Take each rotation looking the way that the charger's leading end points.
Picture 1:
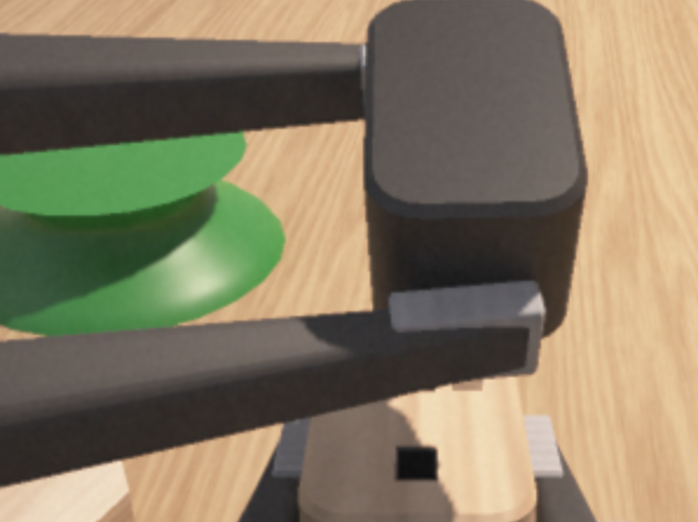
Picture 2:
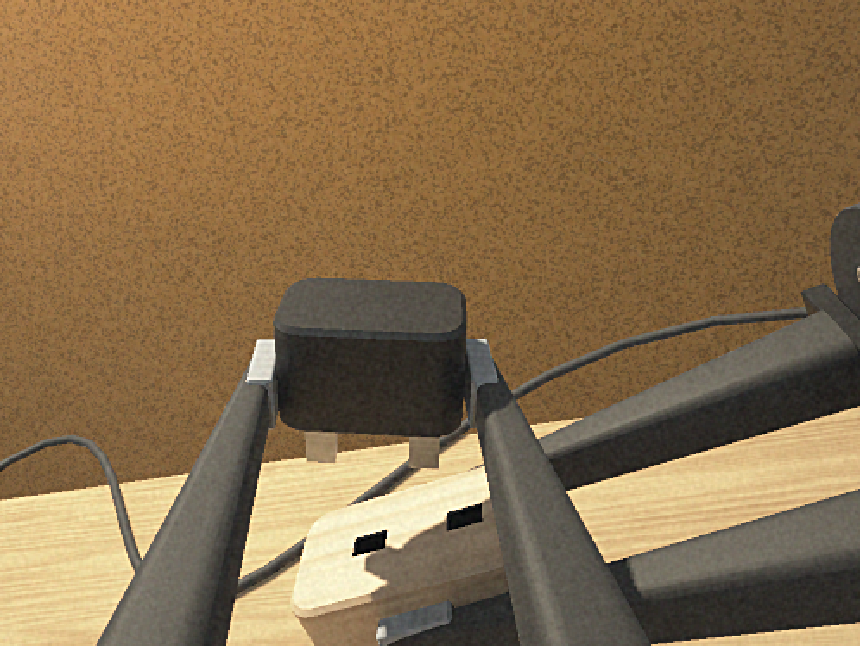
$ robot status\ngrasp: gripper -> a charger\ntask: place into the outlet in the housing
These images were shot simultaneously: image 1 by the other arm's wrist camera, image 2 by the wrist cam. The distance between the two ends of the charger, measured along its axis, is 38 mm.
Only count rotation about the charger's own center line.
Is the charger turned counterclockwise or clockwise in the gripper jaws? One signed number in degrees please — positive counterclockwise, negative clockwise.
-5.4

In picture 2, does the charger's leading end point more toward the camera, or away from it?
away
